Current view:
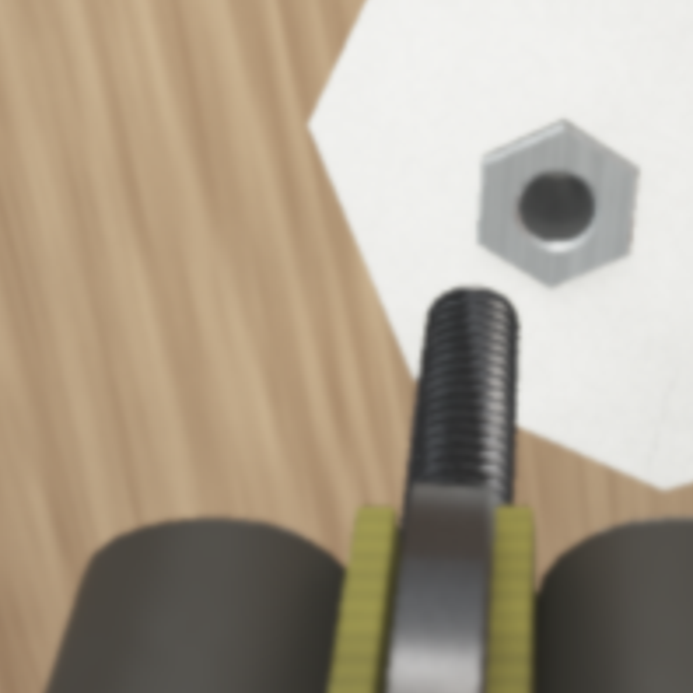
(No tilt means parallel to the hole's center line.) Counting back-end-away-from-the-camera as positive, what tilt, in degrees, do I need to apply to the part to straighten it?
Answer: -12.9 degrees
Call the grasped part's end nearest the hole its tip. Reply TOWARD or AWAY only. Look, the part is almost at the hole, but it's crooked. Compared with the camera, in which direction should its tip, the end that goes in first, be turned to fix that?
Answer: AWAY
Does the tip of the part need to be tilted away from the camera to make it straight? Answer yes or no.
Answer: yes
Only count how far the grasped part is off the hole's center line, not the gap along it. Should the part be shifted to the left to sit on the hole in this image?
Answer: No
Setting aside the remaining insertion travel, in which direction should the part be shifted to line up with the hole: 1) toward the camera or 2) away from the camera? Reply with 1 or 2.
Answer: 2
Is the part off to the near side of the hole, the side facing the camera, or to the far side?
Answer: near
